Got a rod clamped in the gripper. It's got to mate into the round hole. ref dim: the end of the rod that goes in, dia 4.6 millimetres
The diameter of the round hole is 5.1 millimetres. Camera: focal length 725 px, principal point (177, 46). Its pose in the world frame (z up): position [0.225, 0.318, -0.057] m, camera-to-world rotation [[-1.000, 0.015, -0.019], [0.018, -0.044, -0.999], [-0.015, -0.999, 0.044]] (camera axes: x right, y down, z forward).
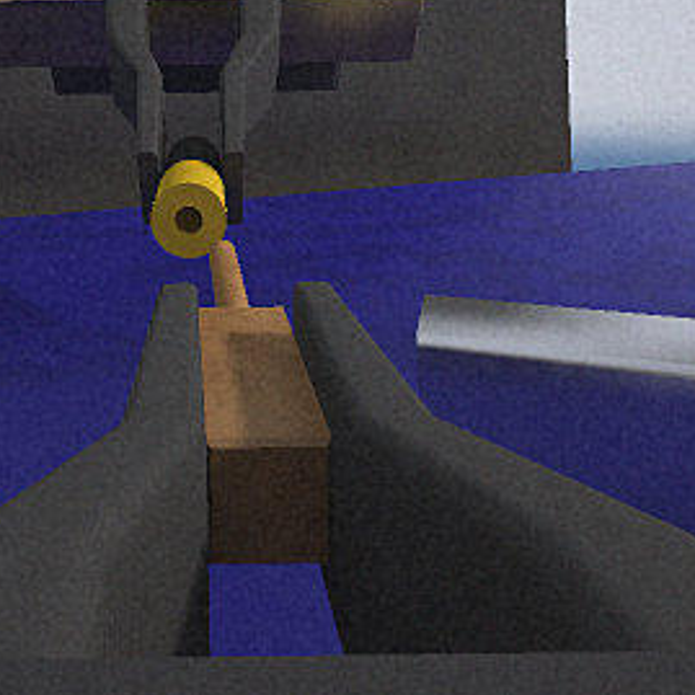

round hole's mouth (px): (188, 220)
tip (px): (222, 253)
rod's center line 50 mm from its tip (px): (248, 394)
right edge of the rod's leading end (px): (235, 253)
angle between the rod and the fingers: 0°
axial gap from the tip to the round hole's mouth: 4.1 mm
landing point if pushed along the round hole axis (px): (221, 246)
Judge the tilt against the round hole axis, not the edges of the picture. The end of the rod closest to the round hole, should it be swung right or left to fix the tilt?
It should be swung right.
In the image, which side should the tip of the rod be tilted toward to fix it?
Right
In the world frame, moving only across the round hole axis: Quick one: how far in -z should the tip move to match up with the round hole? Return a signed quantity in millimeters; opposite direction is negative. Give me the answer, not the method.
-4.7
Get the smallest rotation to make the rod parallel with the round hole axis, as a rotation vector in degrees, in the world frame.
[-1, 0, -2]
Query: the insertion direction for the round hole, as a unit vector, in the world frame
[-0.06, -1.00, 0.07]
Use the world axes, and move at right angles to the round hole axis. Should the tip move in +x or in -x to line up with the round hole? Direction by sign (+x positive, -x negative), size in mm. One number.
5.9
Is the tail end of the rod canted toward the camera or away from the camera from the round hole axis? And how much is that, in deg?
toward, 1°
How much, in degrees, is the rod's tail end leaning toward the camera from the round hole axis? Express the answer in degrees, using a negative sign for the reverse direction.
1
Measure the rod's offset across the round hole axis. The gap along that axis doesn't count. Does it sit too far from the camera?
Yes.
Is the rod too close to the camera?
No.
